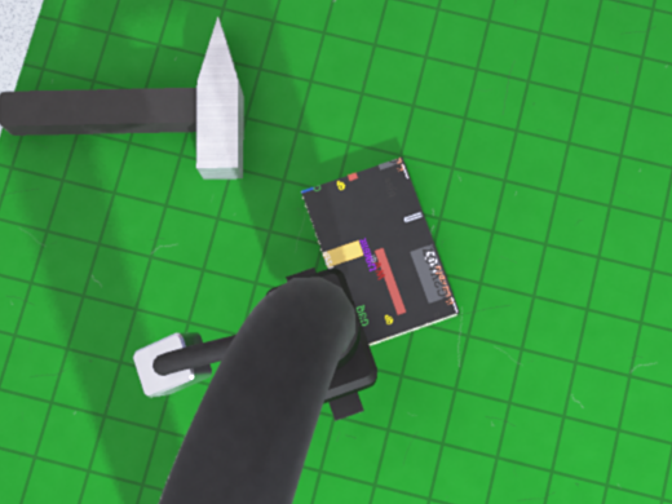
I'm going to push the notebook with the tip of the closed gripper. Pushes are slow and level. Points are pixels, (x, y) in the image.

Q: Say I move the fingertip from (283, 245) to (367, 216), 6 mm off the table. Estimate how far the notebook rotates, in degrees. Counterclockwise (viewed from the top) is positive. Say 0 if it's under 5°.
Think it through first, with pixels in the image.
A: In the image, it goes mostly right.
The center of mass is at (379, 252).
The push's line passes above the center of mass.
Pushing right, above the center of mass, turns it clockwise.
Answer: -26
